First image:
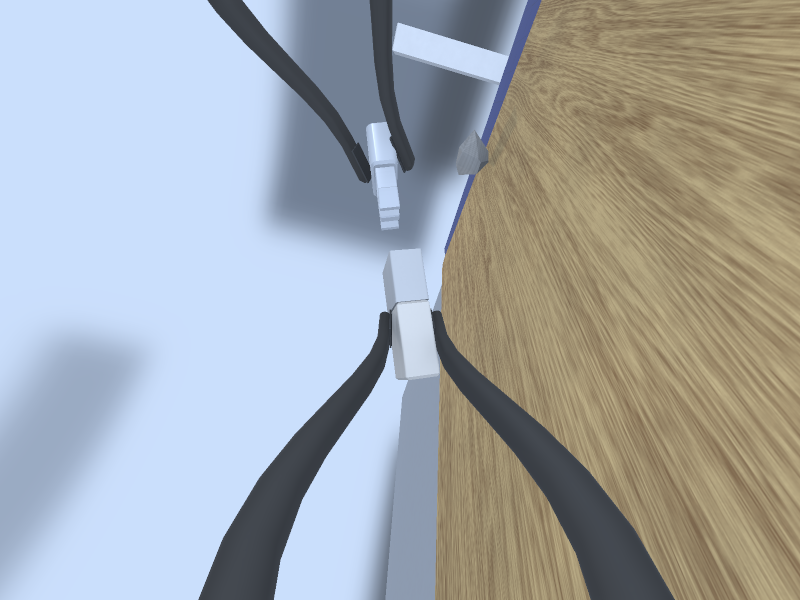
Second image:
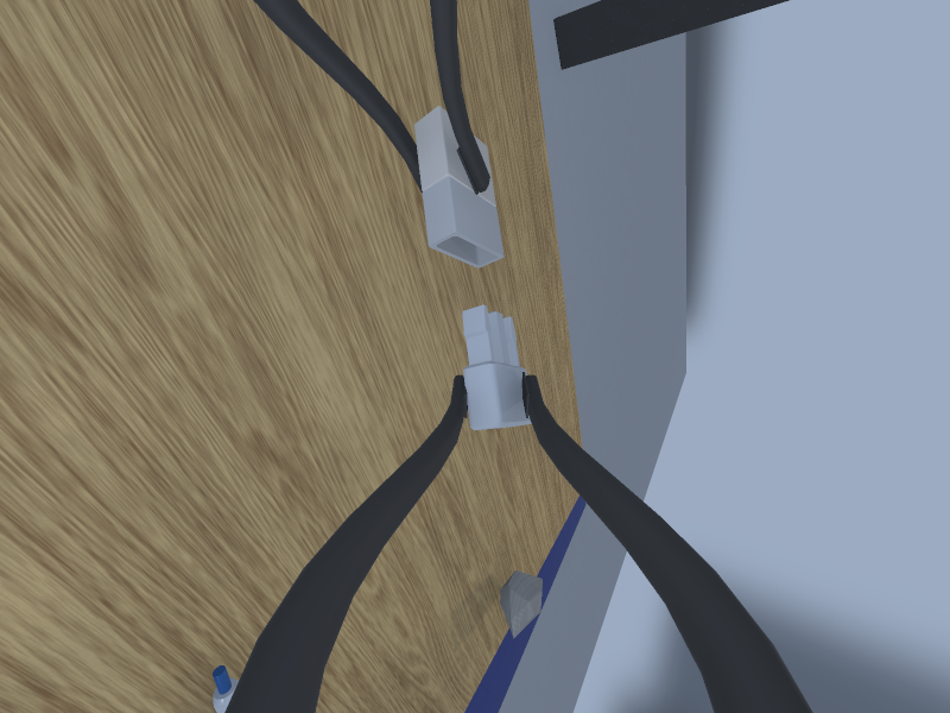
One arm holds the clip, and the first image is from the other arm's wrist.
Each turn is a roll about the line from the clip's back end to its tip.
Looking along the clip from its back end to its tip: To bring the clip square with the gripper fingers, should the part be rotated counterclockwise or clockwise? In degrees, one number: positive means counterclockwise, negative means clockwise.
-29
